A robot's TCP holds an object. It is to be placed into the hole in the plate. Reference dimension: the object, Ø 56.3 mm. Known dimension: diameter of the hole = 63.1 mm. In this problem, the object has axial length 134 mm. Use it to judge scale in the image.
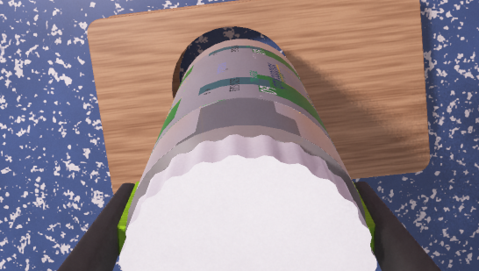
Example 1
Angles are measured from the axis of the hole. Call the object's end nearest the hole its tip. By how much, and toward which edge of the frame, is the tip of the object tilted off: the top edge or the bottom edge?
3° toward the top edge
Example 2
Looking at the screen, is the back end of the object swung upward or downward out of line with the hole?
downward
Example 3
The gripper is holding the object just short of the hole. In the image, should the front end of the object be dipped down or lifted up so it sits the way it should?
down
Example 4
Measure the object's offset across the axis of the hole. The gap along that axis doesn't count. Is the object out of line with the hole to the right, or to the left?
right
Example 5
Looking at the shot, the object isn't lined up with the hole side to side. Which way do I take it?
Left
